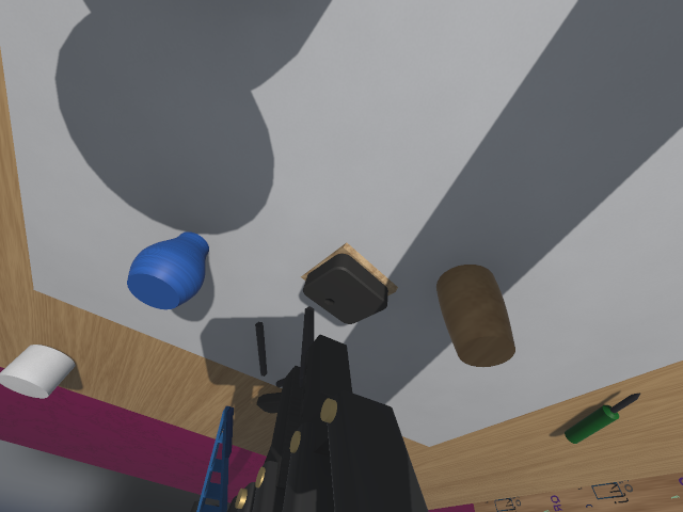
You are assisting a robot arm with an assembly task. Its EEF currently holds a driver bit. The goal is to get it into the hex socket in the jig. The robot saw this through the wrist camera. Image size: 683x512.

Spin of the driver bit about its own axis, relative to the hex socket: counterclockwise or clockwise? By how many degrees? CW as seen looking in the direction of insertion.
Unclear from this view: somewhere between 2.0° counterclockwise and 41.0° counterclockwise. I'd look again from closer, or from another side.

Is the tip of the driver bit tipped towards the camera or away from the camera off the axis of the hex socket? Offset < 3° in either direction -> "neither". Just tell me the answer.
away

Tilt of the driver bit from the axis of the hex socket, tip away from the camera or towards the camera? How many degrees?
away, 33.8°

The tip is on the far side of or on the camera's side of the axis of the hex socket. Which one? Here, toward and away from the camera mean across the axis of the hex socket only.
far side

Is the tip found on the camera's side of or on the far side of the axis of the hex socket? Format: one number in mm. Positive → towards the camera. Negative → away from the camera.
-5

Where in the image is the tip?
[309, 310]

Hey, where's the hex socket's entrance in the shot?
[329, 301]

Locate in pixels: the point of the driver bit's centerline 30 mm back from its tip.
[308, 336]

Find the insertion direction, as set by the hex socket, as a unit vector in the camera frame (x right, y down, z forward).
[0.16, -0.66, 0.74]

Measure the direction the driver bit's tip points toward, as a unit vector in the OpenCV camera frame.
[-0.09, -0.18, 0.98]

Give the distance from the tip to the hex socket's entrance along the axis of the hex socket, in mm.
6 mm

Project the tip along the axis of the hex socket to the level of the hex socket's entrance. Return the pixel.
[311, 302]
